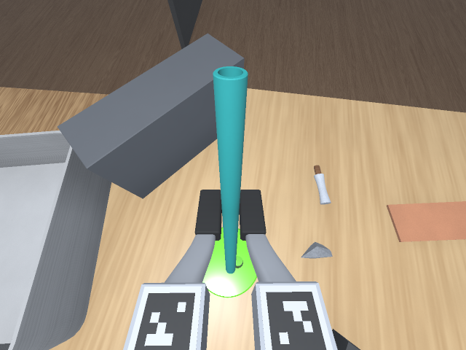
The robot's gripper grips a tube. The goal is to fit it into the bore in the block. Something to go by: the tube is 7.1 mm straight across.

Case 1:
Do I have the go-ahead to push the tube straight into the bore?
Not yet. Tilt the tube's back end 2° to the left and 20° toward the bottom of the picture, pivoting on its leading end. Move the tube 5 mm to the right and 4 mm toward the top of the picture. Then push it straight in.

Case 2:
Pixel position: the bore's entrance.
(237, 262)

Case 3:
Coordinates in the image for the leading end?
(230, 268)

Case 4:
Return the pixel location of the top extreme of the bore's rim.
(237, 256)

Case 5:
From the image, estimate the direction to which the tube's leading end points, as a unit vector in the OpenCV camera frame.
[-0.01, 0.67, 0.74]

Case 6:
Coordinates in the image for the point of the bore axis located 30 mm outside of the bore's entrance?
(237, 264)

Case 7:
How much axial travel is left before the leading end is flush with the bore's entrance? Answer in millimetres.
Can't tell exactly when looking along the axis: roughly 0 to 12 mm. A side view would help.

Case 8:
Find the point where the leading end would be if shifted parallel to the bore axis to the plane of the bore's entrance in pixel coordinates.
(230, 268)

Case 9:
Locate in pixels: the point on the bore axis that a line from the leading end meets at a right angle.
(237, 262)
